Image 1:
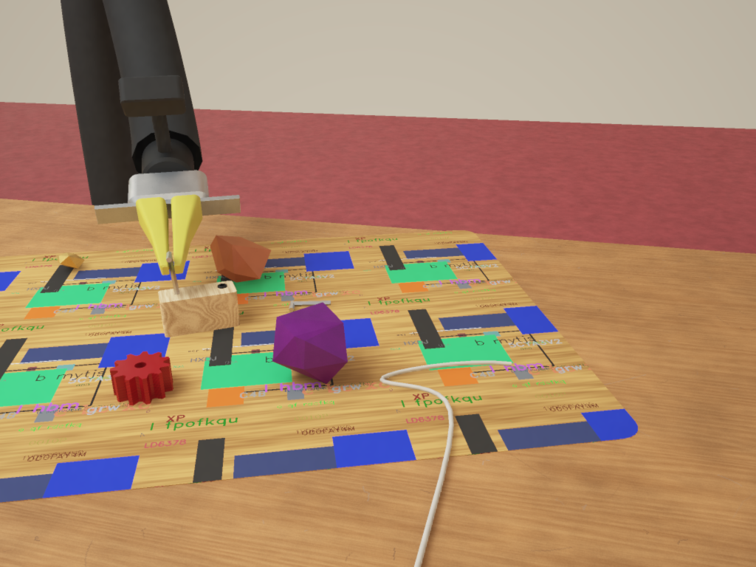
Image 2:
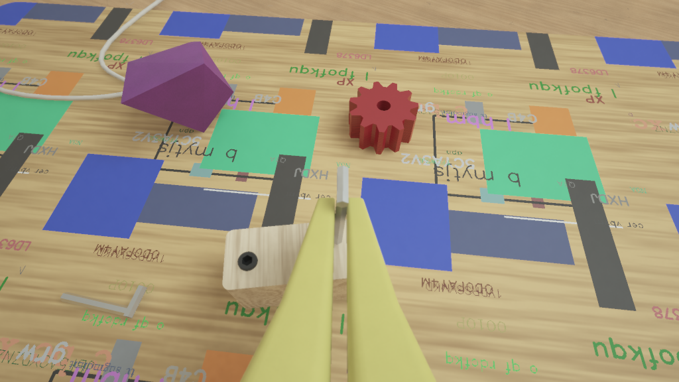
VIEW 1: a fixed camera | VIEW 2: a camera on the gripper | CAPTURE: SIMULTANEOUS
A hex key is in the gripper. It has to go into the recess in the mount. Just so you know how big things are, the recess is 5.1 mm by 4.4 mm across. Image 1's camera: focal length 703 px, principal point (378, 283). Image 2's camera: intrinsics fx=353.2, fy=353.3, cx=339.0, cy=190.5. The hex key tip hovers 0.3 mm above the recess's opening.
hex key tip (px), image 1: (177, 293)
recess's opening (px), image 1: (222, 285)
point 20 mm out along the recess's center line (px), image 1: (220, 264)
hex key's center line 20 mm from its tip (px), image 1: (173, 273)
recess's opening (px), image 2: (247, 260)
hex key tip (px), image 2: (337, 240)
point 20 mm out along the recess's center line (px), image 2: (235, 242)
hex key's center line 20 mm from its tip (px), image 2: (339, 220)
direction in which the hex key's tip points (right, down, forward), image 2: [-0.06, 0.52, 0.85]
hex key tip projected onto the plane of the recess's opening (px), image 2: (337, 240)
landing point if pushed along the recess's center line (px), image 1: (177, 294)

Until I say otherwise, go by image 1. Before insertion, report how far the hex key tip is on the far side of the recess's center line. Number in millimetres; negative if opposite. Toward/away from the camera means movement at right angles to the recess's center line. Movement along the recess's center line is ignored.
-8.9

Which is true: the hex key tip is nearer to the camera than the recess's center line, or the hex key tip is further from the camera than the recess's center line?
nearer

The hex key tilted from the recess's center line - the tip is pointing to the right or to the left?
right

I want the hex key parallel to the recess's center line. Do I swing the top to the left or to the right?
right
